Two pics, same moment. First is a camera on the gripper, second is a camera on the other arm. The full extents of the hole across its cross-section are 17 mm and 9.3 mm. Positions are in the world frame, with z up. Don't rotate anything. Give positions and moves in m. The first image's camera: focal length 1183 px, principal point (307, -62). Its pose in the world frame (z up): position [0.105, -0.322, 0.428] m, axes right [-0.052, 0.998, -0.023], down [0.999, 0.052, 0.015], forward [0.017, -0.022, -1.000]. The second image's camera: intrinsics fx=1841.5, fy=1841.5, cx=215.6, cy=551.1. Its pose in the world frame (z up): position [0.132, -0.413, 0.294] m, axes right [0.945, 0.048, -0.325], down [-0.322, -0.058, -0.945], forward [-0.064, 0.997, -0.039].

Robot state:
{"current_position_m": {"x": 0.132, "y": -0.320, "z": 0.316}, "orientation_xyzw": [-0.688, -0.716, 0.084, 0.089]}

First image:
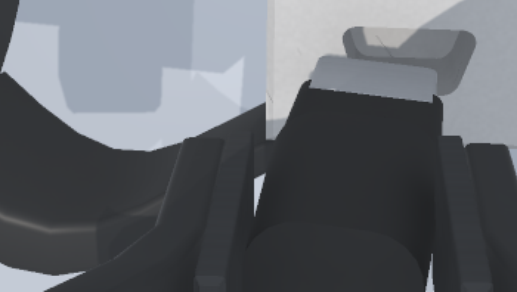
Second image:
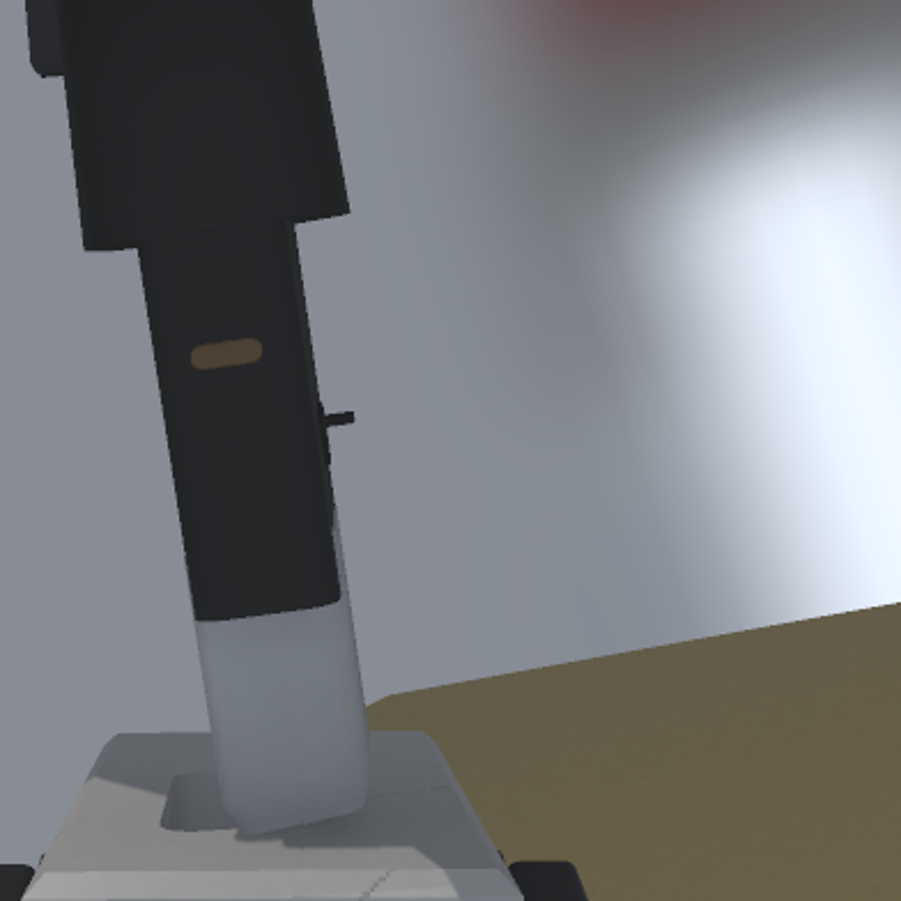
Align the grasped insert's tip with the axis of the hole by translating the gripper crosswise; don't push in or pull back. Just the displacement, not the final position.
{"x": -0.003, "y": 0.004, "z": 0.001}
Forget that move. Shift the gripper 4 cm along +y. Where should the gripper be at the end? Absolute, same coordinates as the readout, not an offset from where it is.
{"x": 0.132, "y": -0.280, "z": 0.316}
